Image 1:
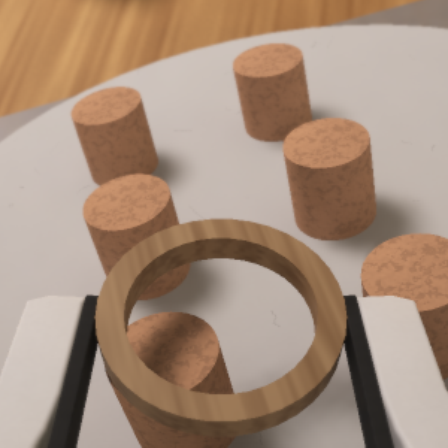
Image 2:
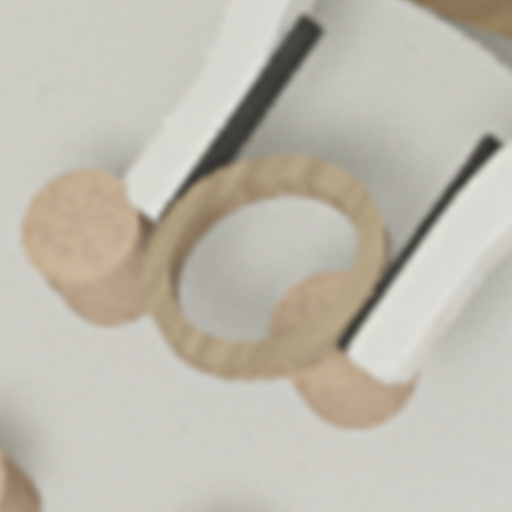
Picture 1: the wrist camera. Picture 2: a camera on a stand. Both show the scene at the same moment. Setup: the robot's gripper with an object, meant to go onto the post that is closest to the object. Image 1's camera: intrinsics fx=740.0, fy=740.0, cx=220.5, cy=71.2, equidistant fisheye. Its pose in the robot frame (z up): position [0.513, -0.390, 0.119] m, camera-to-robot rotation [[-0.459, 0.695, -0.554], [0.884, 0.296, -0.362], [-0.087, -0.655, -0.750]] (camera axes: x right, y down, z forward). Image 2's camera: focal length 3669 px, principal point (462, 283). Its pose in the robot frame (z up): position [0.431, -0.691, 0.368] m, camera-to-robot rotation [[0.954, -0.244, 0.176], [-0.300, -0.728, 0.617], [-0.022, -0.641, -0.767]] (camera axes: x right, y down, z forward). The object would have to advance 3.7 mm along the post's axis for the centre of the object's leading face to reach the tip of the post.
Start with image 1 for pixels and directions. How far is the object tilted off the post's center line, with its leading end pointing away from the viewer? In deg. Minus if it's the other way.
11
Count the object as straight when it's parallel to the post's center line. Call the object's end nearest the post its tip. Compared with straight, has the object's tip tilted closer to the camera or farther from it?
Farther from the camera.
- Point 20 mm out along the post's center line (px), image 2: (289, 272)
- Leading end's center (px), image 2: (272, 277)
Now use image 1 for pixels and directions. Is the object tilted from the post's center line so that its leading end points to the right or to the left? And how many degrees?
Left, 8°
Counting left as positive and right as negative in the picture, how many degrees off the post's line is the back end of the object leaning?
-8°
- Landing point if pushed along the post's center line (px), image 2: (279, 288)
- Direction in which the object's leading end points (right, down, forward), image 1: [0.00, 0.81, 0.59]
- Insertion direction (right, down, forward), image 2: [0.20, 0.34, 0.92]
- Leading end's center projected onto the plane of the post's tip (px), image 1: (226, 348)
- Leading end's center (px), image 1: (221, 329)
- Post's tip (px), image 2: (329, 329)
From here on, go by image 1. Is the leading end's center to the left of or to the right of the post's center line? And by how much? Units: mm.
Right, 8 mm
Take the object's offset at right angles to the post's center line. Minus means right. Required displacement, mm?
8 mm
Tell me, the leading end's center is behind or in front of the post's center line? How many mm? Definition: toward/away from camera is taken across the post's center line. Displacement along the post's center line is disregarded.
In front, 3 mm
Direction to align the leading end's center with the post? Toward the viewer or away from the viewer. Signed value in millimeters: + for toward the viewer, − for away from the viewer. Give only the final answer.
-3
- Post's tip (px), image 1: (161, 353)
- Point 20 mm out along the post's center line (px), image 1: (119, 239)
